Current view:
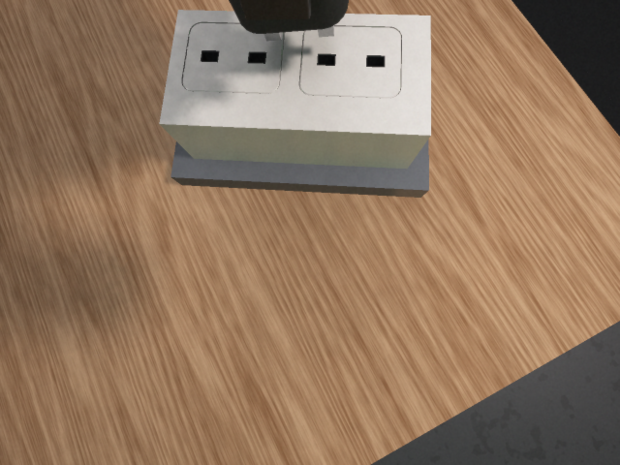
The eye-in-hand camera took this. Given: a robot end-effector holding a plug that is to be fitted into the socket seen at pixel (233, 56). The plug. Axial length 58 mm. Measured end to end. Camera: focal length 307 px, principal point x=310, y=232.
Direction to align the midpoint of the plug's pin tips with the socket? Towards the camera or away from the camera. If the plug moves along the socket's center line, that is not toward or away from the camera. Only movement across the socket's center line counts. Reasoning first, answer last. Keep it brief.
Tip at x=300, y=34, socket at x=233, y=56
Gap along the axis ≈ 11.8 mm
Pushed straight in, it lands at x=301, y=55
Its miss has a component of 14.6 px towards the camera
Scale that way ≈ 1.92 px/mm
Offset = 14.6 / 1.92 = 7.6 mm
Answer: Away
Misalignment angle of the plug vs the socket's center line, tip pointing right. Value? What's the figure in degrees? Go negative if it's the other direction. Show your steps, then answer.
Tip at x=300, y=34
10 mm back along its center line: x=295, y=17
If it were straight, that would be at x=298, y=13
The difference has a component of 3.2 px left
At about 2.61 px/mm, that's 3.2 / 2.61 = 1.2 mm
Its back end leans asin(1.2 / 10) = 7° that way, so its tip points right
Answer: 7
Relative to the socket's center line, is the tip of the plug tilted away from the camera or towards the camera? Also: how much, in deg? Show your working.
Tip at x=300, y=34
10 mm back along its center line: x=295, y=17
If it were straight, that would be at x=298, y=13
The difference has a component of 2.9 px towards the camera
At about 2.23 px/mm, that's 2.9 / 2.23 = 1.3 mm
Its back end leans asin(1.3 / 10) = 7° that way, so its tip points away from the camera
Answer: Away, 7 degrees
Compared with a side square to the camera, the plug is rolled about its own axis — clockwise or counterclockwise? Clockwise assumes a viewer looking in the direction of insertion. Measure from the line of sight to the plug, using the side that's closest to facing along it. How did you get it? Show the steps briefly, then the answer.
Across its tip, its midline runs from x=267, y=37 to x=334, y=32
Square to the camera, that would run from x=267, y=45 to x=333, y=23
So it's rolled about 14° clockwise
Answer: Clockwise
